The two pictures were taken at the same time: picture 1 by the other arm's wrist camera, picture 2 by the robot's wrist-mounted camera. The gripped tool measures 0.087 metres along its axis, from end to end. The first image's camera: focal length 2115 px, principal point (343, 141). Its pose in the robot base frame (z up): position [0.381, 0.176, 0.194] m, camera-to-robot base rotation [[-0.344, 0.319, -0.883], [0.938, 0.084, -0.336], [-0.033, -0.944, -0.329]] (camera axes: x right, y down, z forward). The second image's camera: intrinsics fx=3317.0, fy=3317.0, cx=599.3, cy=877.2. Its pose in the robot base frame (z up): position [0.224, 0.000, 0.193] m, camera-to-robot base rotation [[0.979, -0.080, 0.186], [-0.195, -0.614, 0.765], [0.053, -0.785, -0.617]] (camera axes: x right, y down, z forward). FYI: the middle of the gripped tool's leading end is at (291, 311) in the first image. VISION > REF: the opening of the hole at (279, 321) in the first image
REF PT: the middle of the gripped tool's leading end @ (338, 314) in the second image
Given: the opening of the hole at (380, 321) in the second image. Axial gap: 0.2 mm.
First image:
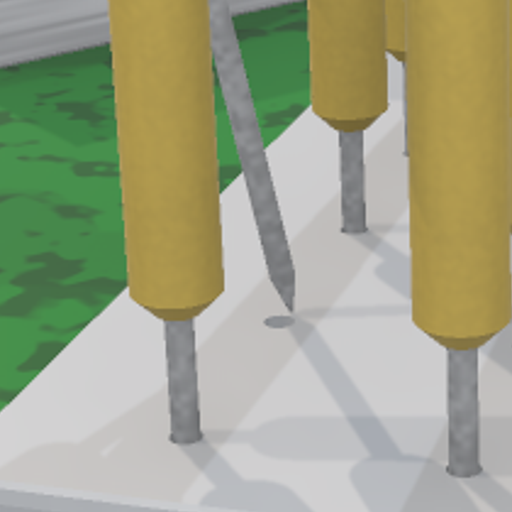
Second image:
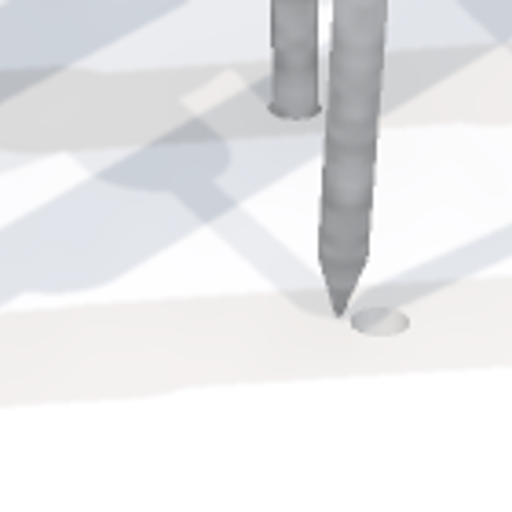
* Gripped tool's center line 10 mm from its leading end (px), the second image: (353, 109)
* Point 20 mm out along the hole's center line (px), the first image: (267, 74)

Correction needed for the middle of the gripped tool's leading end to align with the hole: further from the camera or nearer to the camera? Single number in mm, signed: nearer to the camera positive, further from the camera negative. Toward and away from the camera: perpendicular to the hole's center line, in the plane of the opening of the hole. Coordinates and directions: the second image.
0.2
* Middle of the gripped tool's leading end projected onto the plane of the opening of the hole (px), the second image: (338, 318)
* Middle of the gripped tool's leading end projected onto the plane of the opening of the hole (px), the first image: (291, 314)

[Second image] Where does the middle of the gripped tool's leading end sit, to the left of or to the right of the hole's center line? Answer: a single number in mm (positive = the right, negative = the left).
-1.7

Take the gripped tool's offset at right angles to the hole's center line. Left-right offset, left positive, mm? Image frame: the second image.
1.7 mm

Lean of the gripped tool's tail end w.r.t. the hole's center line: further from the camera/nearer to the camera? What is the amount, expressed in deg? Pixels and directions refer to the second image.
Nearer, 11°

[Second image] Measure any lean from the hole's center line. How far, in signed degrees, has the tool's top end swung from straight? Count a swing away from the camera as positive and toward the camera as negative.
-11°
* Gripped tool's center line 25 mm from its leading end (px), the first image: (214, 5)
